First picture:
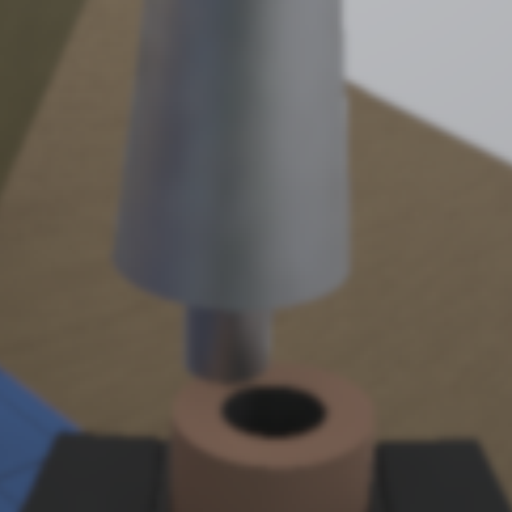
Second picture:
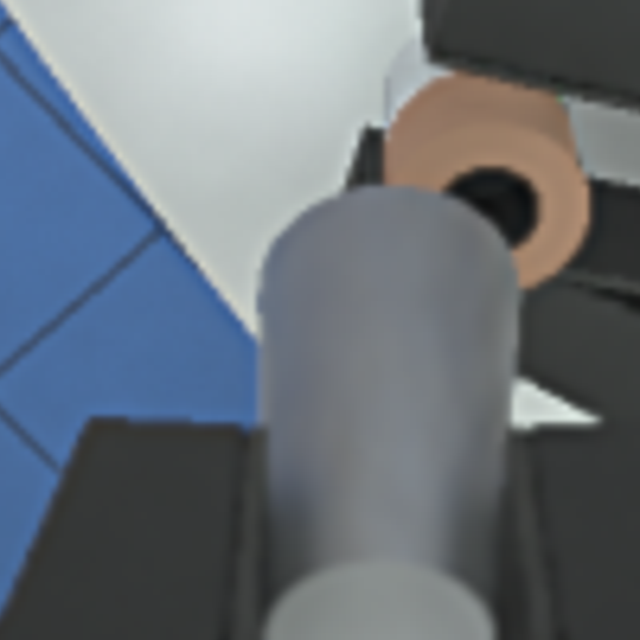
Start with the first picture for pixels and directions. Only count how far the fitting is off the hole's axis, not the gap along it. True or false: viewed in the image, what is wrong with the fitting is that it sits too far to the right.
False
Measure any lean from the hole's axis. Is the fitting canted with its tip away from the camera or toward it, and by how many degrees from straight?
Tip toward the camera, 2°
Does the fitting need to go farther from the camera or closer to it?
Closer to the camera, by 7 mm.
